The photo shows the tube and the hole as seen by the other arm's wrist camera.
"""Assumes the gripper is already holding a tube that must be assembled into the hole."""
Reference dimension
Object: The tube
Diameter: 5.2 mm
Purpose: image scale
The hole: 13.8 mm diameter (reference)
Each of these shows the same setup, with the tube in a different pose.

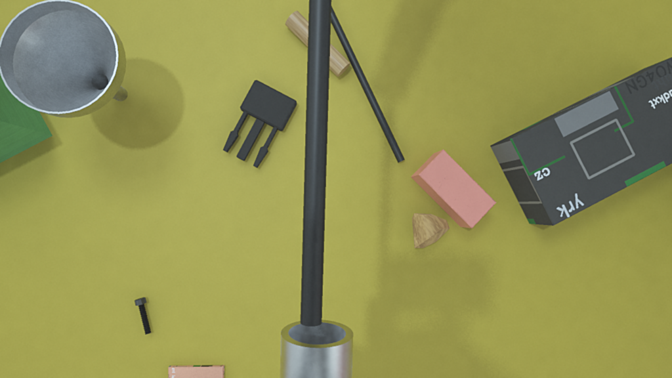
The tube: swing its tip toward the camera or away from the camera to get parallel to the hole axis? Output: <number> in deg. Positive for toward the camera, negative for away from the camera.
0

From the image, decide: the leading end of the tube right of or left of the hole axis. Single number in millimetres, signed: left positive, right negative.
+1.5

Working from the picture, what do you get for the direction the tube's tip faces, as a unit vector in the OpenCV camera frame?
[-0.03, 1.00, 0.06]

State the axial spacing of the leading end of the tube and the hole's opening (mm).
3.1

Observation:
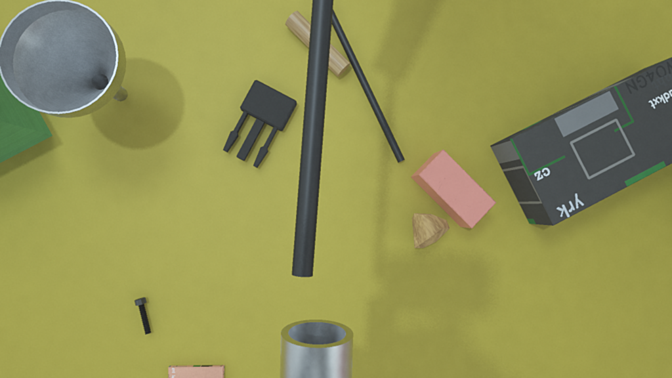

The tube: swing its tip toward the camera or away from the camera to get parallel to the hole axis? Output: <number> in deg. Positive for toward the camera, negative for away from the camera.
-4

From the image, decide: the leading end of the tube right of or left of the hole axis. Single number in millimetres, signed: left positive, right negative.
+4.0

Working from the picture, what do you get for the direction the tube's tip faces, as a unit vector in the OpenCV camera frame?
[-0.07, 1.00, -0.02]

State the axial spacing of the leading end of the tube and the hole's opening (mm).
13.7

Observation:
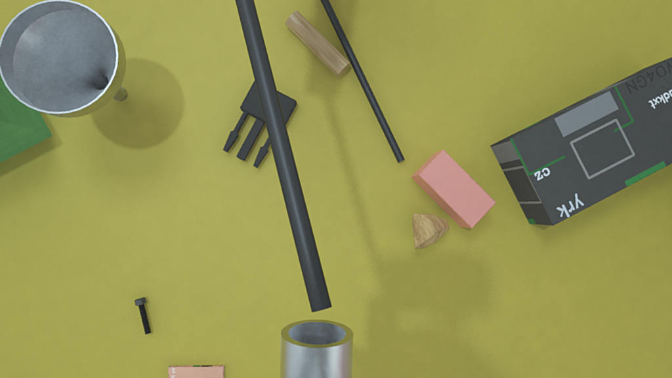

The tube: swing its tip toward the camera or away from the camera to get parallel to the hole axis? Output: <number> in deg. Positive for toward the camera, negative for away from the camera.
-15

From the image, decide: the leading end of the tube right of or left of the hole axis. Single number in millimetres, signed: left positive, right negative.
-1.0

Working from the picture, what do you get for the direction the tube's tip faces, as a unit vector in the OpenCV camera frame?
[0.25, 0.95, -0.19]

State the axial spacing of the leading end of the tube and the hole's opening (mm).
5.3

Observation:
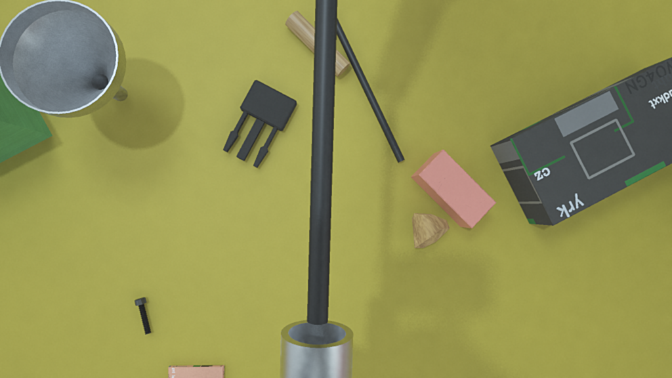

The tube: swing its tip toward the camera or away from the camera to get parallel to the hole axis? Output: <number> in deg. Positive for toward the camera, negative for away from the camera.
0

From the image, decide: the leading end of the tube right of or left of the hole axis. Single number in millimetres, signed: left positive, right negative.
0.0

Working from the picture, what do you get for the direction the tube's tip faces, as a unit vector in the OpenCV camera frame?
[-0.03, 1.00, 0.06]

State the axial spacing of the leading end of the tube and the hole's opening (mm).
2.9

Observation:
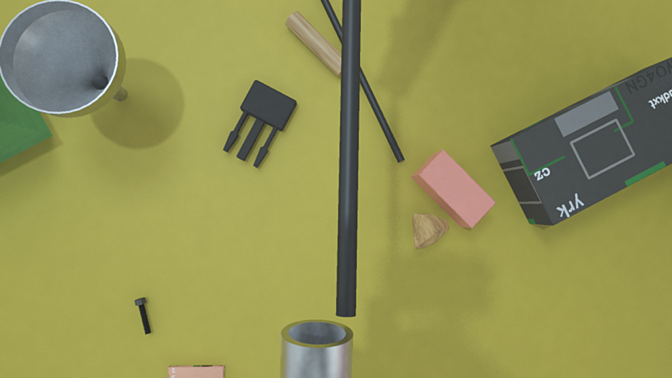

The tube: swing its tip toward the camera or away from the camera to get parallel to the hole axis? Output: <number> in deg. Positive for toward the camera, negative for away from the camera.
-9

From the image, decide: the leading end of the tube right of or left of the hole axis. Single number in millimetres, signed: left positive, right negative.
-7.0

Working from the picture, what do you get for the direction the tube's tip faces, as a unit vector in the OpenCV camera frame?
[-0.02, 0.99, -0.10]

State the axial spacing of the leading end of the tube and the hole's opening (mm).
2.5

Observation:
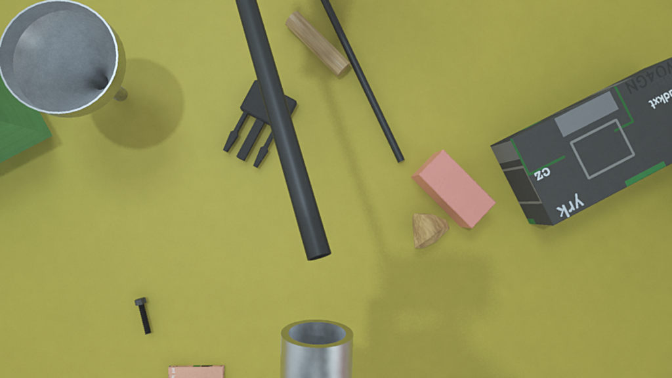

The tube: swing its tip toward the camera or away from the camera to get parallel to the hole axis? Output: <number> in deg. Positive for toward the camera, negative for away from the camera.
-22

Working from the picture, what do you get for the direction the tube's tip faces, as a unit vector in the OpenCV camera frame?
[0.28, 0.91, -0.29]

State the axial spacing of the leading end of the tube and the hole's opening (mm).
21.8
